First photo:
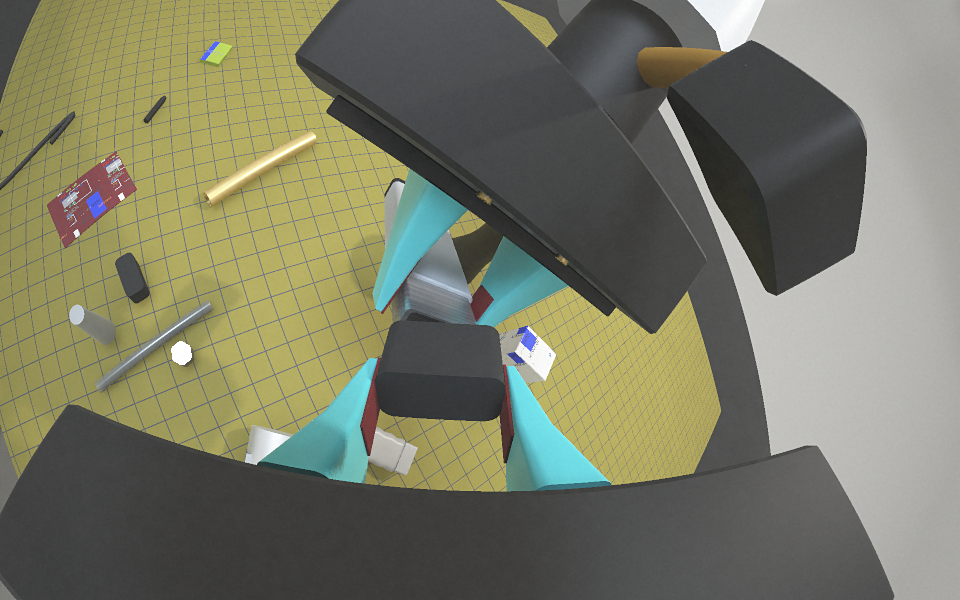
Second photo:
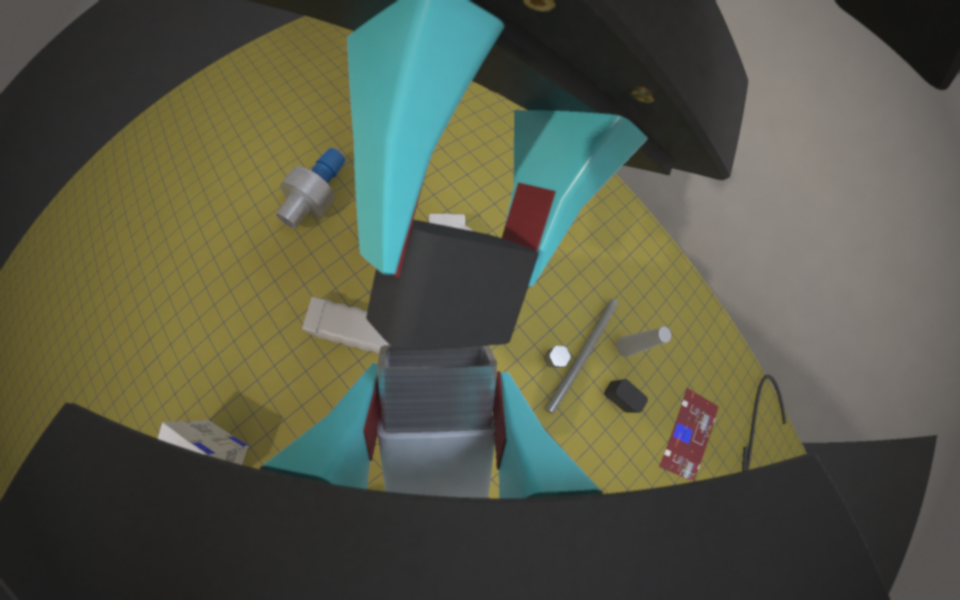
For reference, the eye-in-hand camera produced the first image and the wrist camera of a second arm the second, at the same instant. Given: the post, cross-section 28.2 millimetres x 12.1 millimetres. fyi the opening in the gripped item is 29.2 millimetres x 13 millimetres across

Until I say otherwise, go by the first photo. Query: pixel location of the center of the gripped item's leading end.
[443, 345]
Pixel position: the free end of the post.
[437, 334]
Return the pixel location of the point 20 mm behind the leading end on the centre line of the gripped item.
[440, 392]
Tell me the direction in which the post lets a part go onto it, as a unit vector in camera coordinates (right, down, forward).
[-0.23, -0.60, 0.76]
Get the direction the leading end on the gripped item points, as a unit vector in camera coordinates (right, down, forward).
[-0.03, -0.53, 0.85]
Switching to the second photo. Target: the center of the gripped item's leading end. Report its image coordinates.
[441, 330]
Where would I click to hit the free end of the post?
[436, 355]
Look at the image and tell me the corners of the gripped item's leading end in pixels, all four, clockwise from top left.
[359, 313], [474, 315], [517, 344], [393, 351]
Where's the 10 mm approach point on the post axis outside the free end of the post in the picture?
[437, 317]
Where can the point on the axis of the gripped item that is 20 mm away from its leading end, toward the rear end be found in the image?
[464, 245]
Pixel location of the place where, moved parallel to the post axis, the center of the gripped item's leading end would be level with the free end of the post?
[440, 360]
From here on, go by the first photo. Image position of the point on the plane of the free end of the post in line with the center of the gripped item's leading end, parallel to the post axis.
[439, 327]
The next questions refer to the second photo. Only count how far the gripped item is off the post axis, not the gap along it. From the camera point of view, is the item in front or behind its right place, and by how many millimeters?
In front, 2.6 mm
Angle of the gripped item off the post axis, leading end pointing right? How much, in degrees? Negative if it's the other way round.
-13
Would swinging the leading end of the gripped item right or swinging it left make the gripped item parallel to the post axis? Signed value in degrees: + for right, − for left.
13
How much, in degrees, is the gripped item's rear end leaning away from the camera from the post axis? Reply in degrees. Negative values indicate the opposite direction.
2
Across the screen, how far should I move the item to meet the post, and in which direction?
1.0 mm to the left
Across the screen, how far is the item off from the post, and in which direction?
1.0 mm to the right
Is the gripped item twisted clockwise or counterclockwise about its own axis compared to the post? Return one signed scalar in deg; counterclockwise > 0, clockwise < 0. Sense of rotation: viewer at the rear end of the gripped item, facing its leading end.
28
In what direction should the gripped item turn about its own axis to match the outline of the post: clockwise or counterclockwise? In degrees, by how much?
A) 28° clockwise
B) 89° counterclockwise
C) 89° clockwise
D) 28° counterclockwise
A
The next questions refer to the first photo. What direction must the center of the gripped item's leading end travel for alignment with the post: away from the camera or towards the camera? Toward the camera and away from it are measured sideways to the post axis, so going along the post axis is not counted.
Away
